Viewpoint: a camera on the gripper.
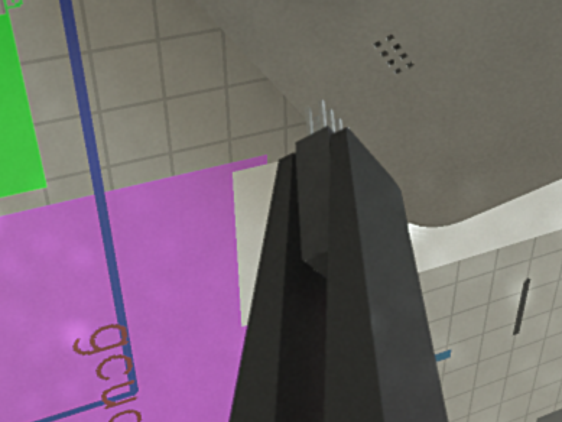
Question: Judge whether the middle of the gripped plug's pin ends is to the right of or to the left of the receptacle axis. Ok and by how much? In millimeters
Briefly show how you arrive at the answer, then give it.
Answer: Tip at [327, 118], receptacle at [394, 55]
Gap along the axis ≈ 16.1 mm
Pushed straight in, it lands at [319, 54]
Its miss has a component of 73.2 px left
Scale that way ≈ 5.67 px/mm
Offset = 73.2 / 5.67 = 12.9 mm
=> 12.9 mm left
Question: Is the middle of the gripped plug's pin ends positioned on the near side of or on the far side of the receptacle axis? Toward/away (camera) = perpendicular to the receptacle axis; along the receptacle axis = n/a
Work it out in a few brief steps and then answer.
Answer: Tip at [327, 118], receptacle at [394, 55]
Gap along the axis ≈ 16.1 mm
Pushed straight in, it lands at [319, 54]
Its miss has a component of 14.0 px to the near side
Scale that way ≈ 4.31 px/mm
Offset = 14.0 / 4.31 = 3.2 mm
=> Near side
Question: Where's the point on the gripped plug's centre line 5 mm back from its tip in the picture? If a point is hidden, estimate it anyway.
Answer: [329, 140]
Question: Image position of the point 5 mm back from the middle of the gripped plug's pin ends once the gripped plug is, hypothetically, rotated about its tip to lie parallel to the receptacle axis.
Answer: [330, 140]
